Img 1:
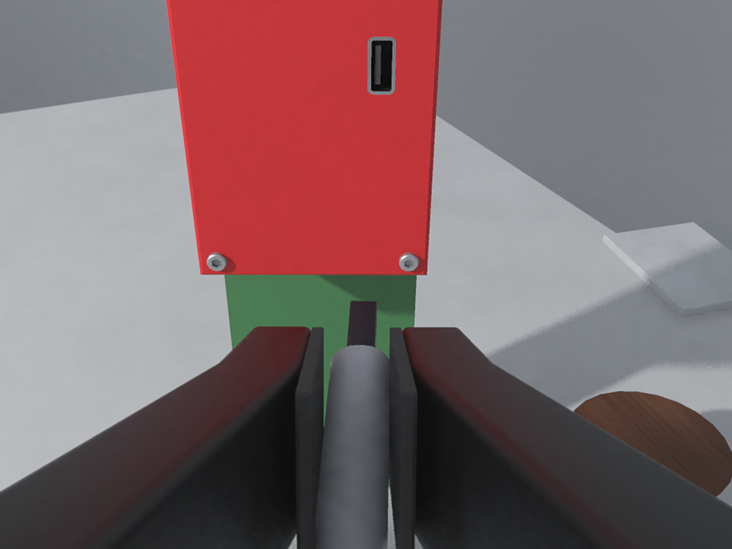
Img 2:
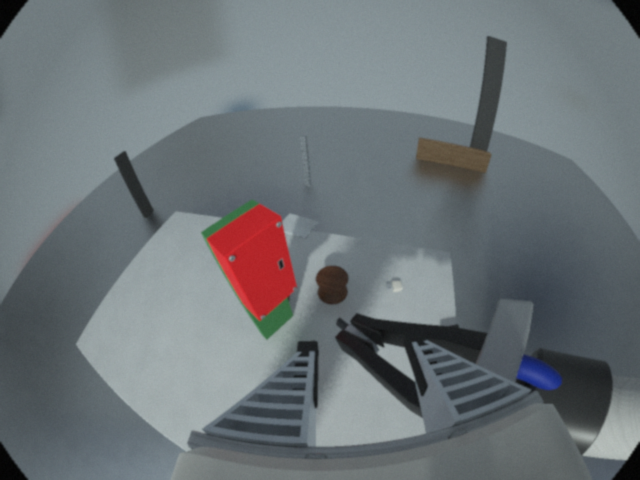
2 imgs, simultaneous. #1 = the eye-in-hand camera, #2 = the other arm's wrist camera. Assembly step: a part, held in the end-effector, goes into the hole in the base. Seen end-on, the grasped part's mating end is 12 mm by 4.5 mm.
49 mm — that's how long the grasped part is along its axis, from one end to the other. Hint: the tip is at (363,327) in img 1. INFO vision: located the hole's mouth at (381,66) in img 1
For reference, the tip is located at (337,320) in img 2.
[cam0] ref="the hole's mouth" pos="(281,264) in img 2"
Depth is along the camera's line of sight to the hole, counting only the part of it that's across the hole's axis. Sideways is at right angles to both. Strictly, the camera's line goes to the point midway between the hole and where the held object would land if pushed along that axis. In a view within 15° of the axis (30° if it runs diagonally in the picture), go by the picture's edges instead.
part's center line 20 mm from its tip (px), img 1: (358,414)
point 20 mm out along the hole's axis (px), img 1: (383,94)
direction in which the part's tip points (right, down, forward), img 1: [0.04, -0.61, 0.80]
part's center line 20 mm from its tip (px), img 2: (353,334)
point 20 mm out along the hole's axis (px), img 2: (294,274)
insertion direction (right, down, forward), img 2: [-0.74, -0.44, 0.51]
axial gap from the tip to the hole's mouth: 80.9 mm
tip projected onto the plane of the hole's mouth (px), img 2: (281,277)
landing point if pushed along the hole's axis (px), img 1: (362,139)

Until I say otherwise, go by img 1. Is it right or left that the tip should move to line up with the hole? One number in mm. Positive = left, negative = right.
-5.6

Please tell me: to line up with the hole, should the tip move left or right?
right

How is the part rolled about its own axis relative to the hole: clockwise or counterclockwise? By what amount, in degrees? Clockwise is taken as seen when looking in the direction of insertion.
0°

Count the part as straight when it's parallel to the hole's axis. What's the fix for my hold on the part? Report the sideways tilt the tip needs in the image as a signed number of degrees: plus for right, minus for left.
-3°

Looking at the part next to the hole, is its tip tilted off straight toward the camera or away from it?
Its tip is tilted off toward the camera.

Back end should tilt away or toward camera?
toward

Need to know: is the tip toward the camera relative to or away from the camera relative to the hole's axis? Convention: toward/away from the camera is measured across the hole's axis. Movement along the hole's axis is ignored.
away

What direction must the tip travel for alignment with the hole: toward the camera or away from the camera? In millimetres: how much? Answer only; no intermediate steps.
toward, 19.0 mm
